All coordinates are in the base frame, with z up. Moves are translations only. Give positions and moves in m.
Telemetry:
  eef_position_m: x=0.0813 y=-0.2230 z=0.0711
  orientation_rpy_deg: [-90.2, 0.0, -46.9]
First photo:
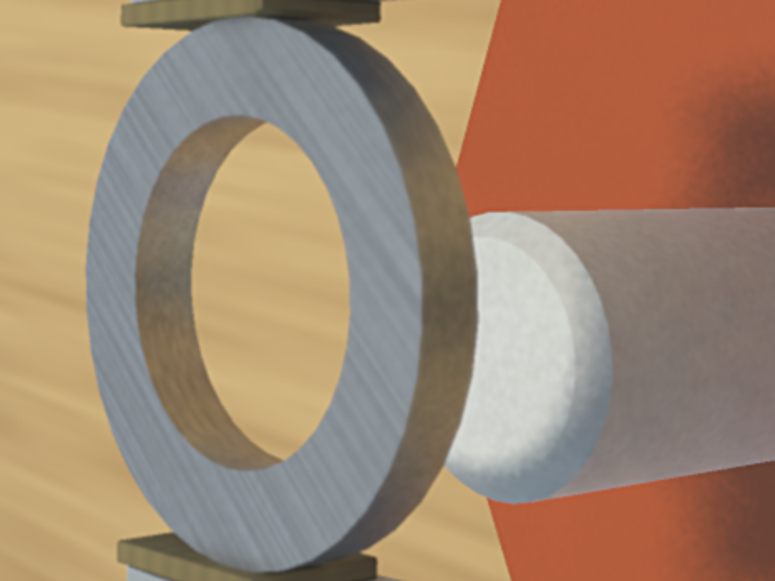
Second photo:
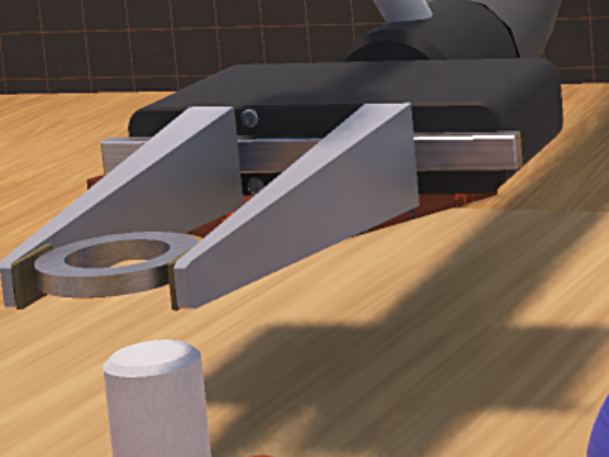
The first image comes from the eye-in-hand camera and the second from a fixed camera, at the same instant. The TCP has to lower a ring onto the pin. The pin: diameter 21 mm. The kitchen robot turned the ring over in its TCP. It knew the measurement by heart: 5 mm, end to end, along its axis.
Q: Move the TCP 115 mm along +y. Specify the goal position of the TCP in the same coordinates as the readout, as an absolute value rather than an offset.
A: x=0.0813 y=-0.1080 z=0.0711
